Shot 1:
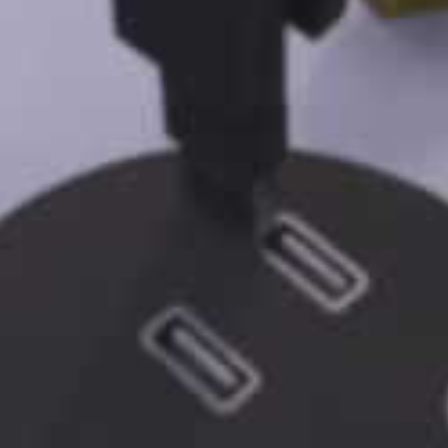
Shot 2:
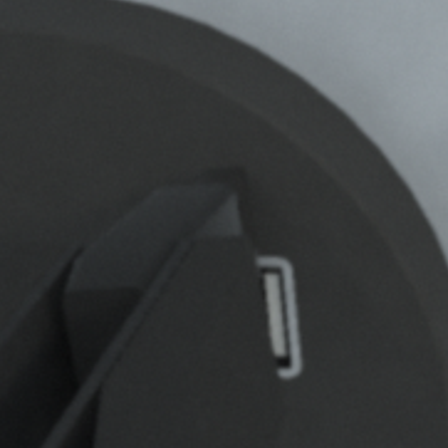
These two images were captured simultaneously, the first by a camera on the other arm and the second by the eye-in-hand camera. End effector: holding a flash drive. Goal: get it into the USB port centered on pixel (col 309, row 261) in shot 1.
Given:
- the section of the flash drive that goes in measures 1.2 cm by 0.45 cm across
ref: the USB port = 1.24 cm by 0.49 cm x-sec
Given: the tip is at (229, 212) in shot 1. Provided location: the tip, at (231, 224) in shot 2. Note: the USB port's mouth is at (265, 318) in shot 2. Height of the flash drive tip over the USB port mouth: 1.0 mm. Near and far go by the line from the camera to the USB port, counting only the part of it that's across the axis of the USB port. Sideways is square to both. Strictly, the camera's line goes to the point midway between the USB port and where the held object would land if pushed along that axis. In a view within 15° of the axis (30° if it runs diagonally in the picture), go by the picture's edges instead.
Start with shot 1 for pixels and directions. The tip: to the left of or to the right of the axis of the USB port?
left

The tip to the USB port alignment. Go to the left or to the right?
right

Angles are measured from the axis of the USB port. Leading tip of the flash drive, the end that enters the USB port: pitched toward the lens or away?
Toward the lens

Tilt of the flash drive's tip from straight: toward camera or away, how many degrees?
Toward, 7°

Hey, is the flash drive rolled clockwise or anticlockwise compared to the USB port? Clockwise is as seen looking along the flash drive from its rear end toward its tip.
anticlockwise

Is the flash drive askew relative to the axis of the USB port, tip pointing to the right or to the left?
right

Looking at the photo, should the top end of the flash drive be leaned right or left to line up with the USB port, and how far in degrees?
Right, 4°

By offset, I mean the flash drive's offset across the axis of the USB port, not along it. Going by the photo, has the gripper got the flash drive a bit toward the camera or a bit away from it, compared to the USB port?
A bit away from the camera, 5.3 mm.

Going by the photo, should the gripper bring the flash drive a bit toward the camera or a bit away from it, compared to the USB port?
A bit toward the camera, 5.3 mm.
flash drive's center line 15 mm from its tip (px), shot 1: (225, 126)
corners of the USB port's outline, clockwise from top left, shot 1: (258, 242), (285, 219), (361, 280), (334, 305)
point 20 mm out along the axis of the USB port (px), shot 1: (320, 163)
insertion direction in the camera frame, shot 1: [0.05, 0.68, 0.73]
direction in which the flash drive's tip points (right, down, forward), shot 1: [0.11, 0.77, 0.63]
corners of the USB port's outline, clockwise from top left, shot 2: (237, 264), (283, 265), (292, 369), (248, 368)
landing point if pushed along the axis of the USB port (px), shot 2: (234, 220)
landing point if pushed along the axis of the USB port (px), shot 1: (229, 216)

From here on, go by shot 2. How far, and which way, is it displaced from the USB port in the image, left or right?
7.9 mm left

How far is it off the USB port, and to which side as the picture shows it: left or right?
7.9 mm to the left

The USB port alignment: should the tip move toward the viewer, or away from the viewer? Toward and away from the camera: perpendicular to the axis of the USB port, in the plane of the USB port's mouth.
away

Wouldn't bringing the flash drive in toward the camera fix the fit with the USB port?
No

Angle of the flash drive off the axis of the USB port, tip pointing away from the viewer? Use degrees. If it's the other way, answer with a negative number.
8
